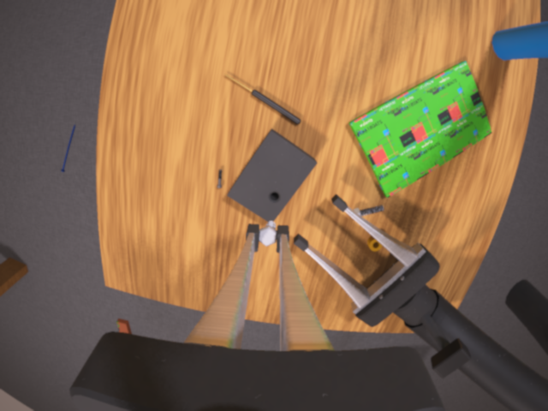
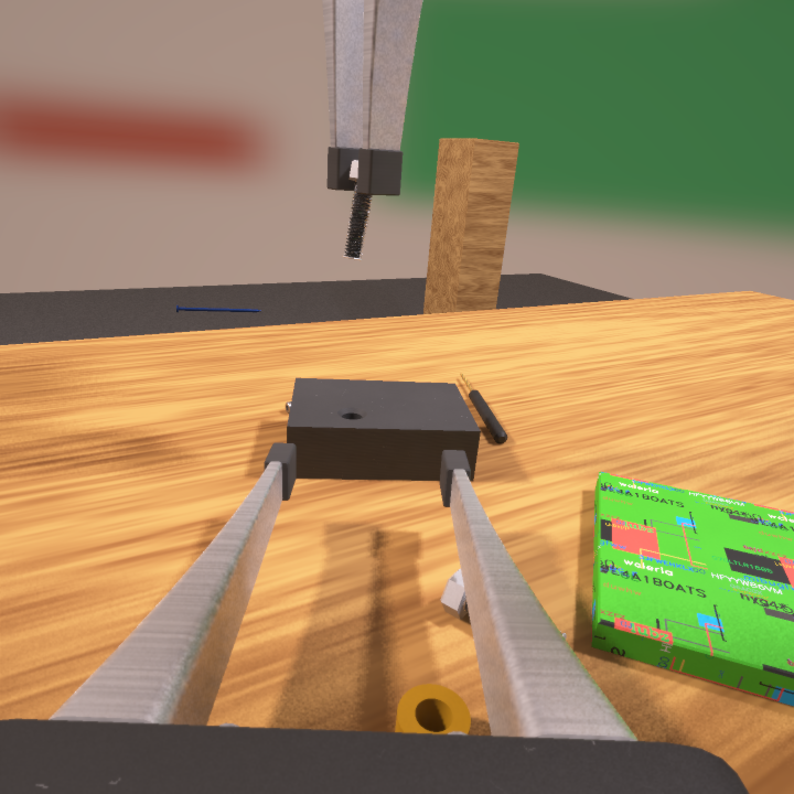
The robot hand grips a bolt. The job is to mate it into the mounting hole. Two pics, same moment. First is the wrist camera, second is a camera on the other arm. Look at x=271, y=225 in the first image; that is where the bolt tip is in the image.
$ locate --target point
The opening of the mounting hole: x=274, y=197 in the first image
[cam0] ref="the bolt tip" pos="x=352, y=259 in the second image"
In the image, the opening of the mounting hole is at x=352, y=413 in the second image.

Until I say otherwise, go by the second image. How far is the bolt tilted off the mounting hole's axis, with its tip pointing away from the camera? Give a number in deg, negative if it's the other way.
-9
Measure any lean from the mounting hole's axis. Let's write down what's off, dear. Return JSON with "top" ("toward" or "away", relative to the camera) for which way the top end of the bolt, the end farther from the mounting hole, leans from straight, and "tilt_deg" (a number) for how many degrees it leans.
{"top": "away", "tilt_deg": 9}
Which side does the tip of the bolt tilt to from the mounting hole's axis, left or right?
Left
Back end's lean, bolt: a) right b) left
a
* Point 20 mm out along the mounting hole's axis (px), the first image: x=274, y=203
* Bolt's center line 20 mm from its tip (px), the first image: x=269, y=231
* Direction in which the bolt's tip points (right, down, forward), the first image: [0.05, -0.14, 0.99]
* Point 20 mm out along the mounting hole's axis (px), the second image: x=354, y=370
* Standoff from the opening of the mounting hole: 66.9 mm
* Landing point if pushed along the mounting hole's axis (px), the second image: x=345, y=412
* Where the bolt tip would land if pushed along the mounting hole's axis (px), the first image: x=272, y=199
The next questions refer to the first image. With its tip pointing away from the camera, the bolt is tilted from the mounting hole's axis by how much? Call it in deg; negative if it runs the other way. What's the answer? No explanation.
11
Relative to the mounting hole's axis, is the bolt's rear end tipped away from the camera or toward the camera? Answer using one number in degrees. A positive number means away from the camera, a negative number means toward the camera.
-11
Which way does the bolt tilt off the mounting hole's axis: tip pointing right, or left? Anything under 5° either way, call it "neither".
neither
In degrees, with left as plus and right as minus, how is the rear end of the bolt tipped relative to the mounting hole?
+3°
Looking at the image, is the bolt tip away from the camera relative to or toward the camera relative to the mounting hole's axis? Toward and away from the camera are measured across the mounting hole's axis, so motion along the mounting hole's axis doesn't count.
Away
